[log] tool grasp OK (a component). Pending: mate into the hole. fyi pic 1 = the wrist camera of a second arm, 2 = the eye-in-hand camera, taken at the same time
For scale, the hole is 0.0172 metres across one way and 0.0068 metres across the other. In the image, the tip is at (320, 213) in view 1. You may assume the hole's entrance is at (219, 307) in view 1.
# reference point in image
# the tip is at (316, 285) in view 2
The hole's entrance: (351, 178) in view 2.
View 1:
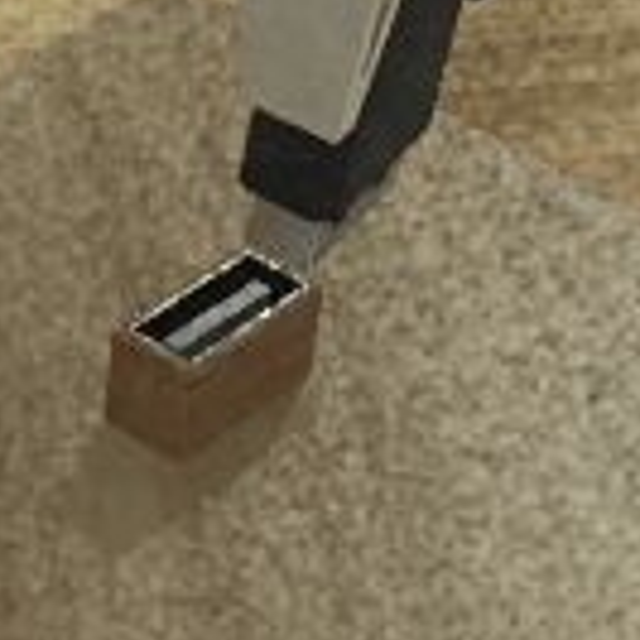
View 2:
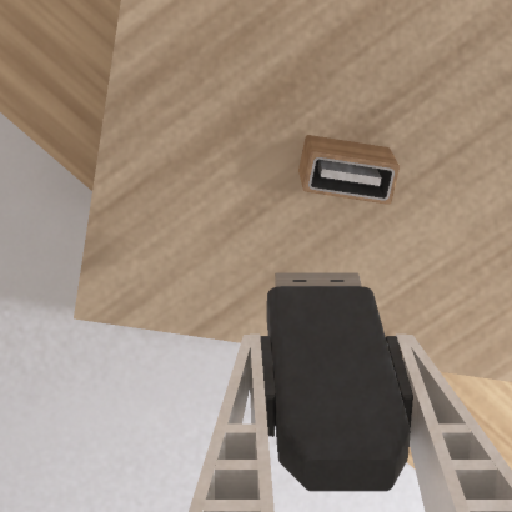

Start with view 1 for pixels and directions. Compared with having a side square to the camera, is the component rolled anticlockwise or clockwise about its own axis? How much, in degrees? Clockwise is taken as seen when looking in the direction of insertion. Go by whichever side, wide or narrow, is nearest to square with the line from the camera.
clockwise, 20 deg

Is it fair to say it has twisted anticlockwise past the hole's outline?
Yes

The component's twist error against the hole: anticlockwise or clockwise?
The twist error is anticlockwise.

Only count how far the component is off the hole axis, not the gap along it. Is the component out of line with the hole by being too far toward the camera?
Yes

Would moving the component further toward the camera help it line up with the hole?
No

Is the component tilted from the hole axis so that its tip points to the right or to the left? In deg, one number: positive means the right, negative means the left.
-4

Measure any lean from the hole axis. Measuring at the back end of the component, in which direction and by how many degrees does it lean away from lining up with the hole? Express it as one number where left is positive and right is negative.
-4°
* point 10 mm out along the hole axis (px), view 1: (230, 219)
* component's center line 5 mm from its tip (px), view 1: (331, 167)
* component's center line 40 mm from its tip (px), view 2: (342, 439)
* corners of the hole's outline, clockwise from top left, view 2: (316, 158), (392, 170), (386, 198), (310, 187)
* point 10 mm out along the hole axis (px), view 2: (359, 198)
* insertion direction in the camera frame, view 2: [-0.01, -0.25, 0.97]
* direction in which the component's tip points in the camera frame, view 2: [0.00, -0.33, 0.94]
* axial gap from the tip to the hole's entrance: 21.9 mm
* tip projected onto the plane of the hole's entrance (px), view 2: (304, 233)
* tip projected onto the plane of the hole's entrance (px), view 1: (291, 414)

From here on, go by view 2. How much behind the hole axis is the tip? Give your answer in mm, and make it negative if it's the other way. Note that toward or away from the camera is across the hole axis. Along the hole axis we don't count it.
9.5

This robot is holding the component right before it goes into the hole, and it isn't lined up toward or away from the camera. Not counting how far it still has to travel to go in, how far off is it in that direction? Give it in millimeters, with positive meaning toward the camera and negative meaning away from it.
-9.5 mm
